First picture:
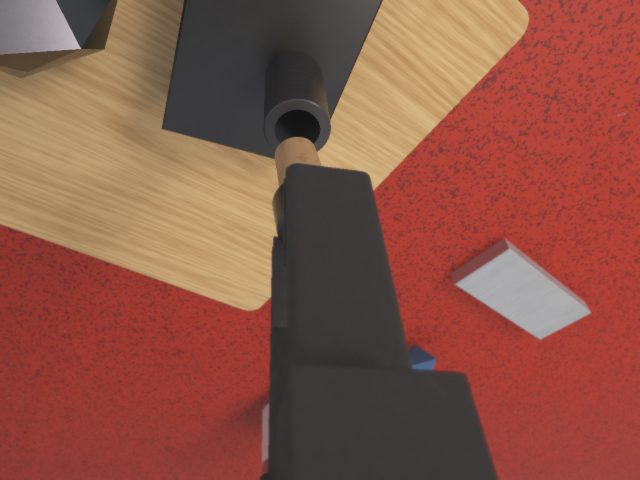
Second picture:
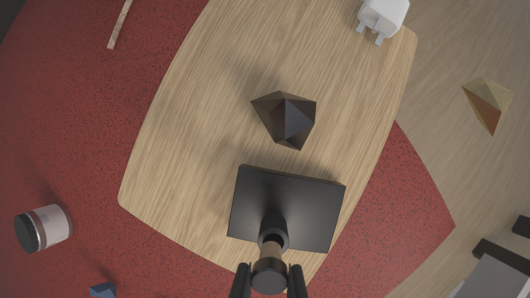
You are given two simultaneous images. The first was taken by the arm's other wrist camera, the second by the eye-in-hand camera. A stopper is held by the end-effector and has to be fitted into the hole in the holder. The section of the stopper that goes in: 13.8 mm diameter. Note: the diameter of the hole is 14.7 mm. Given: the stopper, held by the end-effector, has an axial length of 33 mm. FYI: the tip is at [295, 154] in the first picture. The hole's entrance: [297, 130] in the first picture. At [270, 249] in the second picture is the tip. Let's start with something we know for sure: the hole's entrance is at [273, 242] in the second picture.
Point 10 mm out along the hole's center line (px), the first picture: [298, 147]
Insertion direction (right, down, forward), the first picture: [-0.07, -0.70, 0.71]
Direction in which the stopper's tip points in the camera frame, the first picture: [-0.18, -0.71, 0.68]
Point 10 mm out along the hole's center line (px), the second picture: [273, 249]
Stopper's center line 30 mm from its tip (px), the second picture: [269, 280]
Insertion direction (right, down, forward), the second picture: [0.04, -0.01, 1.00]
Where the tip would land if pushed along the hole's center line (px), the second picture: [271, 241]
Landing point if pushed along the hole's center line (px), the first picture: [294, 134]
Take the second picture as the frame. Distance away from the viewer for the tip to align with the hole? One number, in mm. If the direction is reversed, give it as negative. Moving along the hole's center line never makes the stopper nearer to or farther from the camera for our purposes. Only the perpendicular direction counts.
0.8
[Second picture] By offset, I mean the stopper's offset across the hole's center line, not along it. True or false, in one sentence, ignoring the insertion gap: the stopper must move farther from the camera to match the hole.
True, it must move farther from the camera.
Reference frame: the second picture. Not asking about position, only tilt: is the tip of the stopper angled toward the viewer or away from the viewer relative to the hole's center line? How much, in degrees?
Toward, 7 degrees
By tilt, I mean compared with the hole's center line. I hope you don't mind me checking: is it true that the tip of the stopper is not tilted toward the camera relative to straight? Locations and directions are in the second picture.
No
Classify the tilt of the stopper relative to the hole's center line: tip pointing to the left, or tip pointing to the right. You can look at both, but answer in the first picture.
Left
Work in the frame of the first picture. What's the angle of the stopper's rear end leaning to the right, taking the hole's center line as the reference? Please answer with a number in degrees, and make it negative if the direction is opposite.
6
